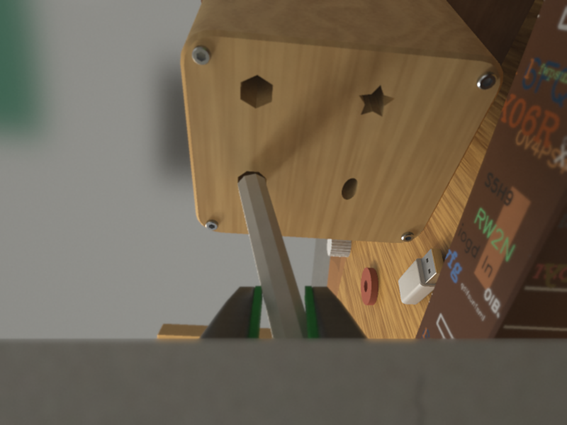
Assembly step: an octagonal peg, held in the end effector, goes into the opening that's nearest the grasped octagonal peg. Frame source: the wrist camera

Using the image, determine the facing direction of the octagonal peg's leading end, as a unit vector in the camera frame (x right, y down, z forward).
[-0.23, -0.71, 0.67]
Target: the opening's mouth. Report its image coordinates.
(252, 182)
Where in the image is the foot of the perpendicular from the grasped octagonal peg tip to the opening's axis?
(251, 187)
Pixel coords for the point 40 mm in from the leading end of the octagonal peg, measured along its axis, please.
(281, 296)
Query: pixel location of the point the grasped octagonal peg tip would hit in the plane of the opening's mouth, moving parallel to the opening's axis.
(251, 178)
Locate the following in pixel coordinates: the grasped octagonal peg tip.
(251, 183)
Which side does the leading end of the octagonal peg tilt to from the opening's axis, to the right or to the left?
left
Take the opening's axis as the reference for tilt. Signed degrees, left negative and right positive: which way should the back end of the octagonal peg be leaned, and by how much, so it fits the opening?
-13°
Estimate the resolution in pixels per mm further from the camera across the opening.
2.4
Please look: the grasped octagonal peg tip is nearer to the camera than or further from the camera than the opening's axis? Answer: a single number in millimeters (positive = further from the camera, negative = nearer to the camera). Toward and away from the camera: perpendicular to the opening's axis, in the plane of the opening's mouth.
-1.4
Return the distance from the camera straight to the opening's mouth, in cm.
12.0 cm
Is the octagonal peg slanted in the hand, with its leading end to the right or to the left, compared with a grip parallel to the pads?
left
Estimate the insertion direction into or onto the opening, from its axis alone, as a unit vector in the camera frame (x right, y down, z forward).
[0.00, -0.72, 0.69]
